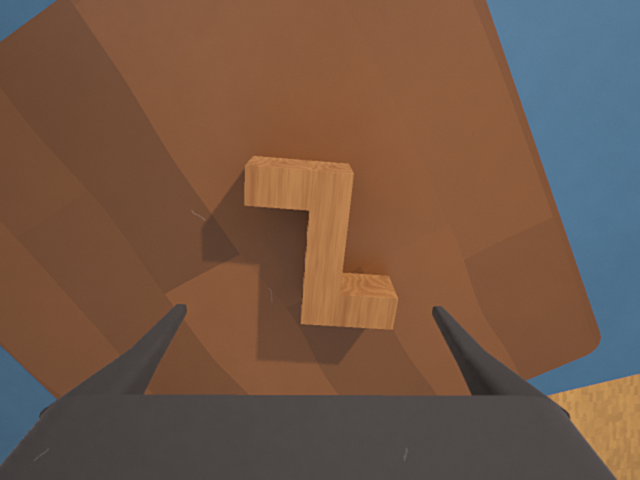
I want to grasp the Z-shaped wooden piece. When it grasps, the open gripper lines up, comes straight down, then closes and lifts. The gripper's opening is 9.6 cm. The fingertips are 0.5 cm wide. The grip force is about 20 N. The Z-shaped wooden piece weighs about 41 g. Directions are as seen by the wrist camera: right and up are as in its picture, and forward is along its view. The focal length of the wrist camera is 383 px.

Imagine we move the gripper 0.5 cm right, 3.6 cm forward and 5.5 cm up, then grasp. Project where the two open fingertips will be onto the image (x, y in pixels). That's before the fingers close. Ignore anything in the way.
(222, 181) and (420, 184)

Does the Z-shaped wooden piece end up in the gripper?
Yes.

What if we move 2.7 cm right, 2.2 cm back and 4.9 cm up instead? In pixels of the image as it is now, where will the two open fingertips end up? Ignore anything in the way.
(246, 172) and (532, 177)
